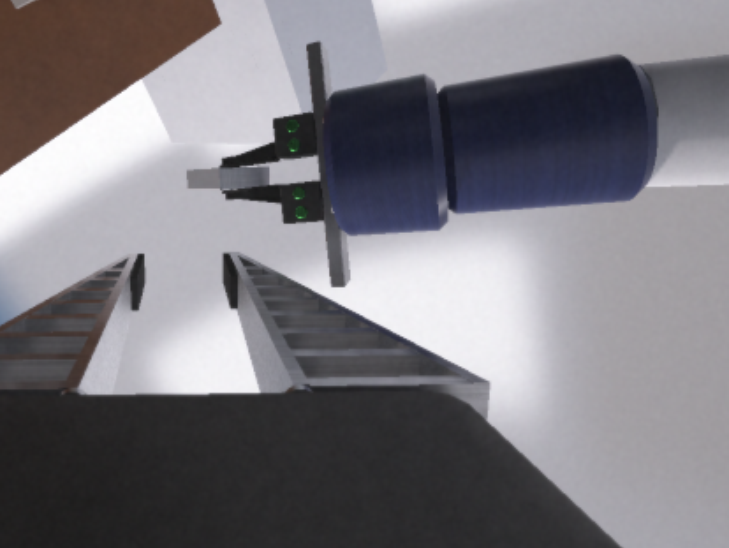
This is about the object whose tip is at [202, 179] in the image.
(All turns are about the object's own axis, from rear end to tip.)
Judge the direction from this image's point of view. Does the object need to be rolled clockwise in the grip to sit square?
No
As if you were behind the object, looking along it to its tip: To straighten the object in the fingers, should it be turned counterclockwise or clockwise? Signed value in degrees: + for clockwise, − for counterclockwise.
5
